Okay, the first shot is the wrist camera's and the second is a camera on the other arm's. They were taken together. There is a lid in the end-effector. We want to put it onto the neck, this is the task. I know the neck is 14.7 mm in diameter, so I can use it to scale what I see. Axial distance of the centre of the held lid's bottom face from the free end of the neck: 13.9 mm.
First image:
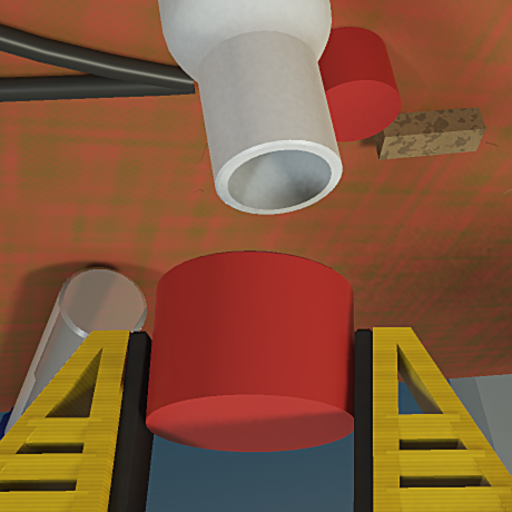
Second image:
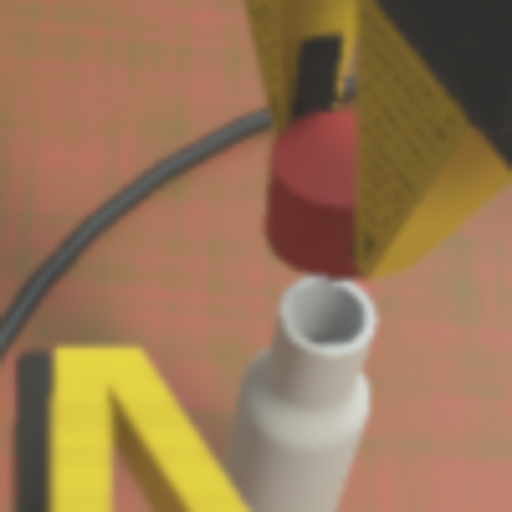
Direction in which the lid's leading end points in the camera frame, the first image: [-0.03, -0.92, 0.40]
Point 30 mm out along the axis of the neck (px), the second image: (362, 191)
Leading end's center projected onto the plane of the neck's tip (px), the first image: (237, 185)
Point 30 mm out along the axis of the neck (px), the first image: (329, 429)
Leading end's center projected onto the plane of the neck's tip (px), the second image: (319, 288)
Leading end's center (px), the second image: (334, 233)
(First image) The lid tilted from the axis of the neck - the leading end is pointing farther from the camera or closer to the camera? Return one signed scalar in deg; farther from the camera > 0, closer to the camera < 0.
-1
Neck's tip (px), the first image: (280, 181)
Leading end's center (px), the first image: (256, 294)
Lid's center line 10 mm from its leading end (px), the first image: (254, 382)
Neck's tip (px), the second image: (327, 313)
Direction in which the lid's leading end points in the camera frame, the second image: [0.00, 0.71, 0.71]
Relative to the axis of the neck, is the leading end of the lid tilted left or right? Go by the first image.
Right
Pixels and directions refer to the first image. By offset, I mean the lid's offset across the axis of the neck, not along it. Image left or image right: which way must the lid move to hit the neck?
Image right
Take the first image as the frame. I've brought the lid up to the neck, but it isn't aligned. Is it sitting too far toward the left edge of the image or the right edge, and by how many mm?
The left edge, 4.9 mm
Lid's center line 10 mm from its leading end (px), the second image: (340, 182)
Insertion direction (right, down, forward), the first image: [-0.21, -0.89, 0.39]
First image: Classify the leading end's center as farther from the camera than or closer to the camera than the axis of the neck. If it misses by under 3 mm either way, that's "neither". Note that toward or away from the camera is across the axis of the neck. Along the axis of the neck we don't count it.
neither
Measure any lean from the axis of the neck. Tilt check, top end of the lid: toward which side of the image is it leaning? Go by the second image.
Left
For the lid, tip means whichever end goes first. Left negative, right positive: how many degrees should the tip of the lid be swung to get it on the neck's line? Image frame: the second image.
-6°
